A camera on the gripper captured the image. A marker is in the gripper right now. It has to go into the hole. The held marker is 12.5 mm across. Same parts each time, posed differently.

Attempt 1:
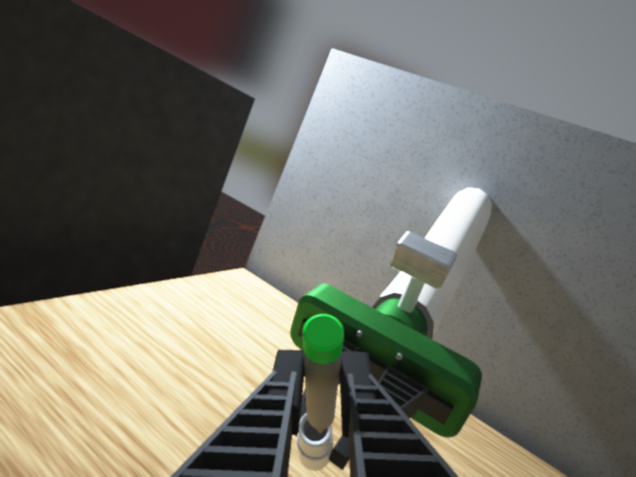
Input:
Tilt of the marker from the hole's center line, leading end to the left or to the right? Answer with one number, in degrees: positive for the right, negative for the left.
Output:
0

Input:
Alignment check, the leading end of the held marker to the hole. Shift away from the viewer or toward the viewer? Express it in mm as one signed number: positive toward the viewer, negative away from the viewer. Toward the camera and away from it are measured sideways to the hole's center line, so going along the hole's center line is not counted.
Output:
-5
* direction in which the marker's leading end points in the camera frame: [0.00, 0.67, 0.74]

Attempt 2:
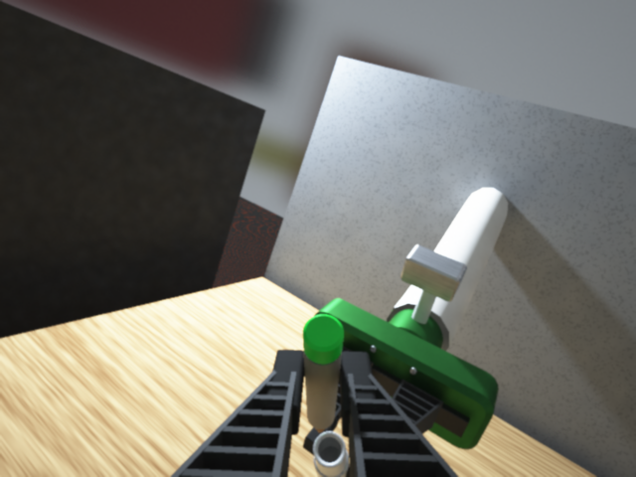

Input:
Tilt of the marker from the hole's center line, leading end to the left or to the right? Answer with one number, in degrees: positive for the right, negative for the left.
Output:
-4

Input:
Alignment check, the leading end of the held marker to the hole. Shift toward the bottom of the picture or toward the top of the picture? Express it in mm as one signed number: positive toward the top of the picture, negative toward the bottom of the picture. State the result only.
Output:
-1
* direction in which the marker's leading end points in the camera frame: [0.00, 0.67, 0.74]

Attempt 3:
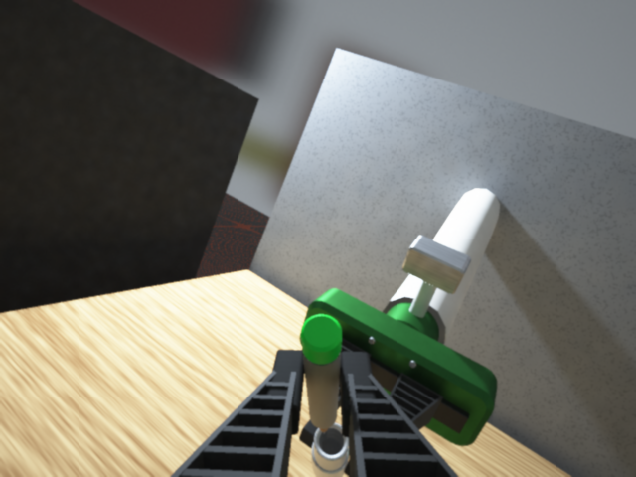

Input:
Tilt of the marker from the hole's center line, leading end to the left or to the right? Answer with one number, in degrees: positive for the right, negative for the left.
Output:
1

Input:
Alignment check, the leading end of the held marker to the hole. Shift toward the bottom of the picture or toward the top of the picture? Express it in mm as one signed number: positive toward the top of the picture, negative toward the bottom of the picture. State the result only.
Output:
-2
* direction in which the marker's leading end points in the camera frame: [0.02, 0.67, 0.74]

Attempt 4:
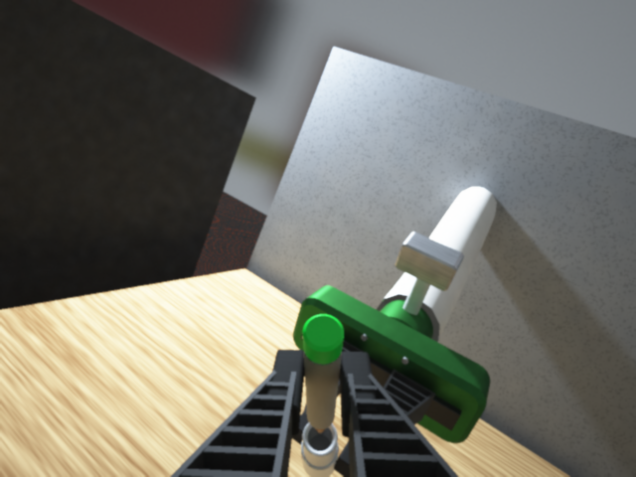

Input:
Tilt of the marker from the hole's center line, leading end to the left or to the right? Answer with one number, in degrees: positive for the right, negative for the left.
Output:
0

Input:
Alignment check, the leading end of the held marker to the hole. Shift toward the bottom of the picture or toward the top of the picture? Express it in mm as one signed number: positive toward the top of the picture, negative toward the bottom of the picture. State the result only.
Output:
0
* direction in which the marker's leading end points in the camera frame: [0.00, 0.67, 0.74]

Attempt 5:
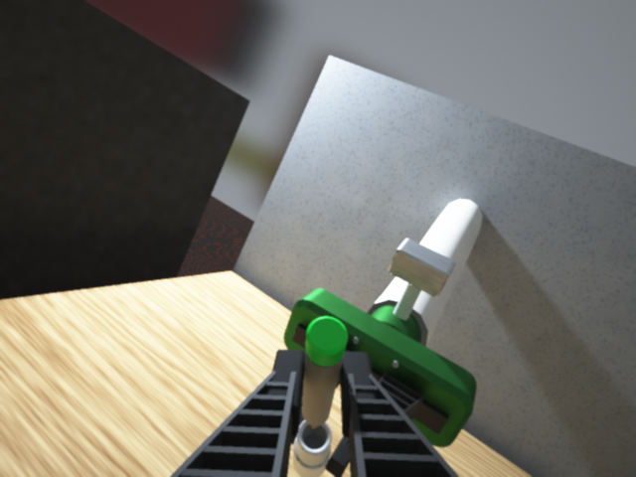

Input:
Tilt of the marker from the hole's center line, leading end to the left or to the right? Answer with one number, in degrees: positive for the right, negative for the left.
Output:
0

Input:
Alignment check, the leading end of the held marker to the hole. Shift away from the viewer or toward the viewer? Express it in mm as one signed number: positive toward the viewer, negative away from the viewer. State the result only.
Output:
1
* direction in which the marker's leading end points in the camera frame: [-0.05, 0.65, 0.76]

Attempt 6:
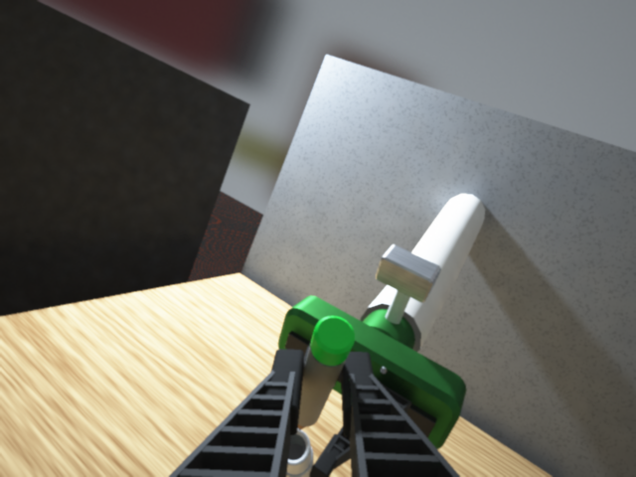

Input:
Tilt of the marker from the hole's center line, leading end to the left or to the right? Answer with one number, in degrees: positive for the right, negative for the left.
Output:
-8

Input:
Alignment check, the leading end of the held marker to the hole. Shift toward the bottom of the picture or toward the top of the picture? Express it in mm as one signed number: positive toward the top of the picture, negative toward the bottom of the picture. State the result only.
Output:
-3
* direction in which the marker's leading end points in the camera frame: [-0.14, 0.65, 0.75]

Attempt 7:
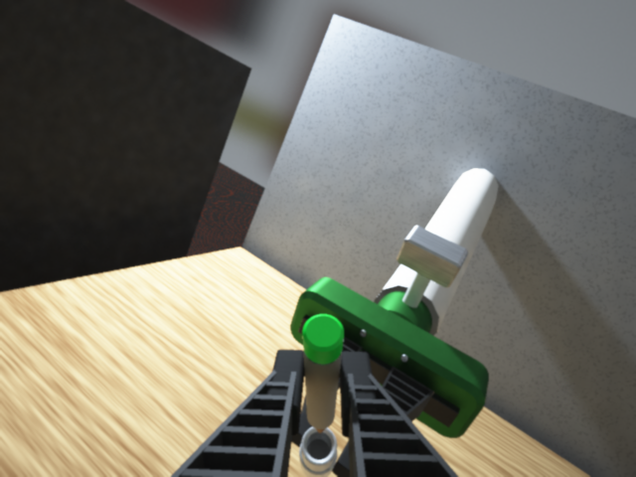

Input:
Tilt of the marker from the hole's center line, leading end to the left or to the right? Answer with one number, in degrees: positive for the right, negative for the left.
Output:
1

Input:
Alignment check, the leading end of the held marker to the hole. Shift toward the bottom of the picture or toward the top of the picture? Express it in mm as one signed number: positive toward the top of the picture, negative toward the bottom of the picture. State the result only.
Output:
-5
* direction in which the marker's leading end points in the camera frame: [0.00, 0.67, 0.74]

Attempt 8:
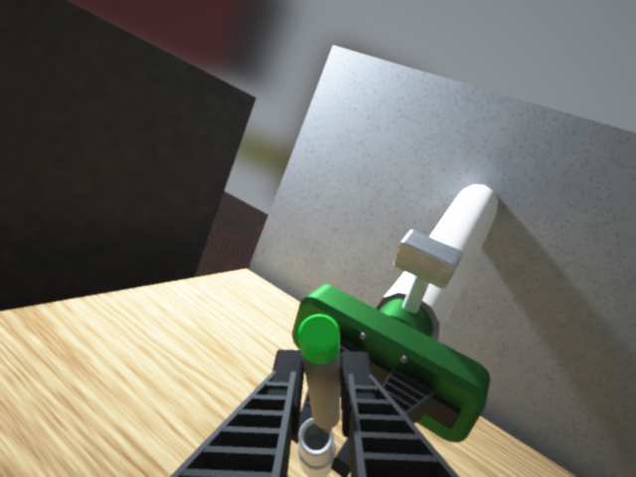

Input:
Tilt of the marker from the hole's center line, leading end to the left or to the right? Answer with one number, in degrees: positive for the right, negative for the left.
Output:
2

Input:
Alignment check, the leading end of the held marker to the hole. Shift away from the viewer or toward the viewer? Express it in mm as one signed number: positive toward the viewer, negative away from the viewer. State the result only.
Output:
0
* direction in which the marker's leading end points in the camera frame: [0.05, 0.67, 0.74]
